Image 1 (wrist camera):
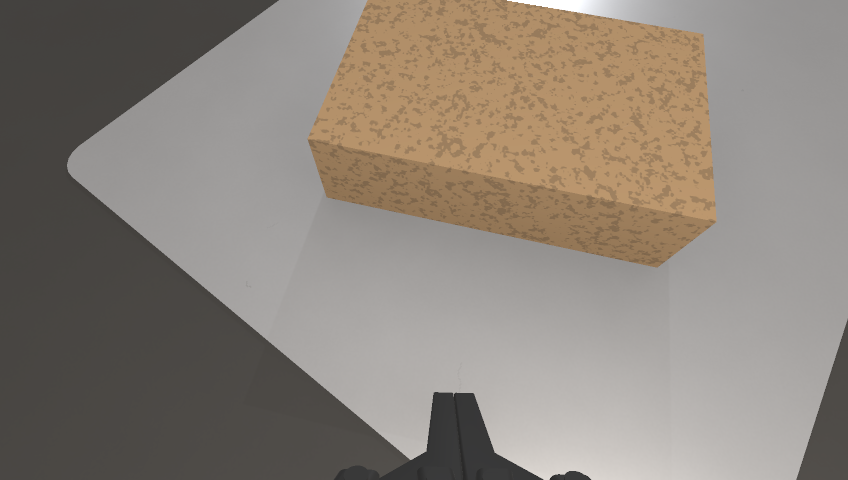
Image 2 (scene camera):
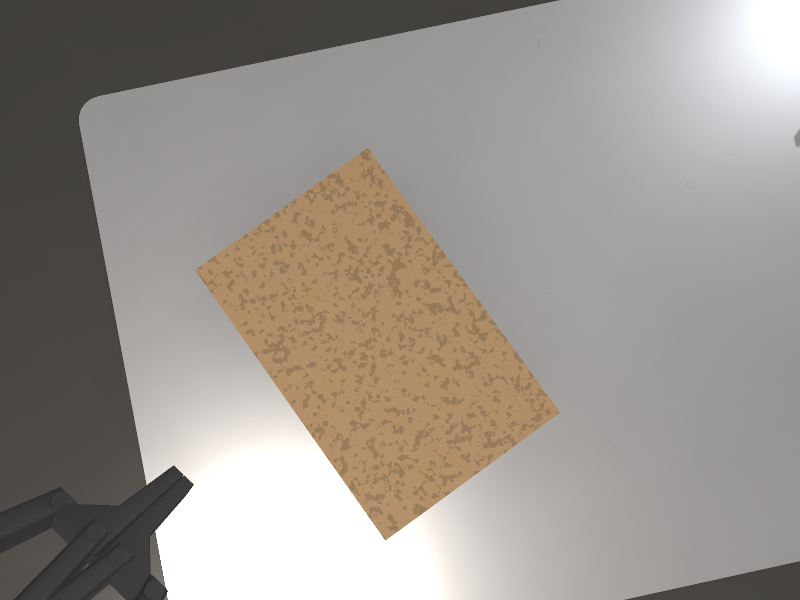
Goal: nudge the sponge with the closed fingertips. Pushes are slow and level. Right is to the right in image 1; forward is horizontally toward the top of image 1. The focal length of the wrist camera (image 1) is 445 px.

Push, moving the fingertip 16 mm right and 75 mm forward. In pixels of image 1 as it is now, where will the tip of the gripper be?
[494, 172]

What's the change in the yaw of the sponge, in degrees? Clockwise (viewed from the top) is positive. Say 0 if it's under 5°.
0

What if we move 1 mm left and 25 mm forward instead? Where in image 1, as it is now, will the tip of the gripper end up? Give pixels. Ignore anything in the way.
[445, 319]

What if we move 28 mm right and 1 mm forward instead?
[561, 409]
